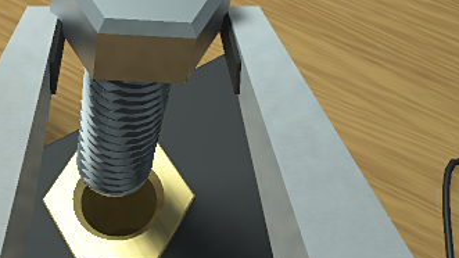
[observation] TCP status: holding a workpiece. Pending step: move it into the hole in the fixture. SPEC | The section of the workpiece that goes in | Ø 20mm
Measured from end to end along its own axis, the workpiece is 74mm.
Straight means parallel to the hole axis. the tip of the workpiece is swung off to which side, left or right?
left
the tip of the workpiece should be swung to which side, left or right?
right
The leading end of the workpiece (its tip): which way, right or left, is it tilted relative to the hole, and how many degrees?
Left, 10°
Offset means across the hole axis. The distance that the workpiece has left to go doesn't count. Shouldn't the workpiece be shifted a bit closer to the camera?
Yes
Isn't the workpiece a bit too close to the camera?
No
